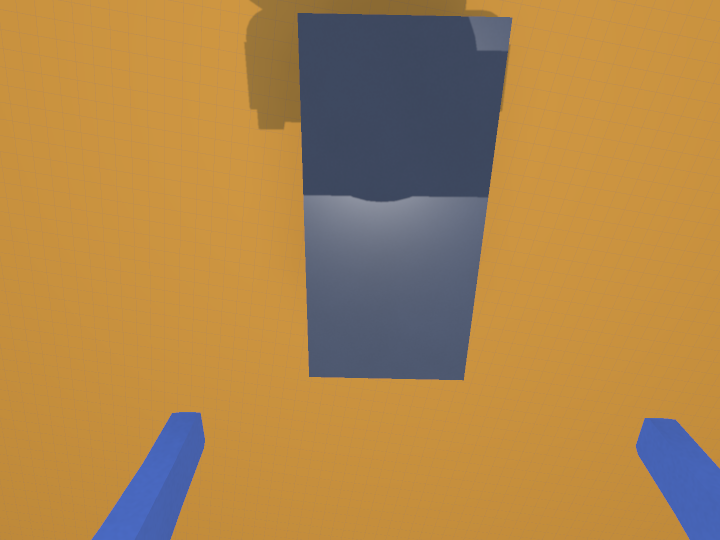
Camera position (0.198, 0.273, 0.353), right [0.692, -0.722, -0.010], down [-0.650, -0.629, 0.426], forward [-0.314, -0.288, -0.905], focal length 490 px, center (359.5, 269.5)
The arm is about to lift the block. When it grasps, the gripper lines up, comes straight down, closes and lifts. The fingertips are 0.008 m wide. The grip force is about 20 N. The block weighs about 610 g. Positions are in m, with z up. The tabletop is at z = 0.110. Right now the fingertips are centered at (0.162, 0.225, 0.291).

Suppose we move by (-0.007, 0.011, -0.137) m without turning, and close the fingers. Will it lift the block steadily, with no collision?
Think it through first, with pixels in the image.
Open fingertips: (269, 187) and (444, 189)
Their height above the table: 0.043 m
Way in: a finger hits the block at (470, 210).
Answer: No

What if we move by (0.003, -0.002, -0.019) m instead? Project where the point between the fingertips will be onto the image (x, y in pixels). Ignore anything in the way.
(430, 358)

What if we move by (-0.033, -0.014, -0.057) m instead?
(353, 377)

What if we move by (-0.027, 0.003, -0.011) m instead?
(309, 454)
